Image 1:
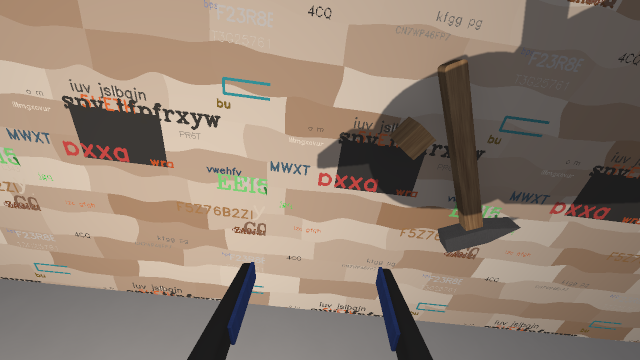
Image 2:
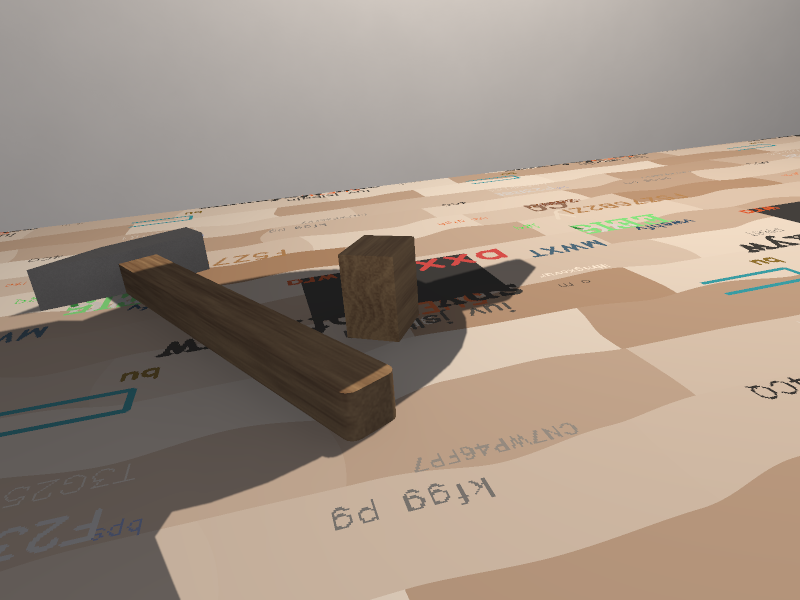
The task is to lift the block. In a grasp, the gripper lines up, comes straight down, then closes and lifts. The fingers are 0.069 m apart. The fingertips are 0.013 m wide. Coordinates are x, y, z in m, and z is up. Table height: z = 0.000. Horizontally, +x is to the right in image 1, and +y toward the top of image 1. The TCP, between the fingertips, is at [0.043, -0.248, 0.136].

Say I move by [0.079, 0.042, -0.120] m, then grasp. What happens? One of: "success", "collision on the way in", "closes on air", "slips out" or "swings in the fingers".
success

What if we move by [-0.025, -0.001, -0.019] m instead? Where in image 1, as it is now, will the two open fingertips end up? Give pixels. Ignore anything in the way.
[224, 247] and [331, 251]

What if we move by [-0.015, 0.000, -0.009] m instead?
[235, 257] and [349, 261]

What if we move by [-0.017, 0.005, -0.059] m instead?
[252, 205] and [340, 209]

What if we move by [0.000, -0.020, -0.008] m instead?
[262, 282] and [371, 286]

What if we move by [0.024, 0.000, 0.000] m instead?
[297, 270] and [419, 275]

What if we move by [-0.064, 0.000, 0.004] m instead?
[139, 273] and [262, 278]
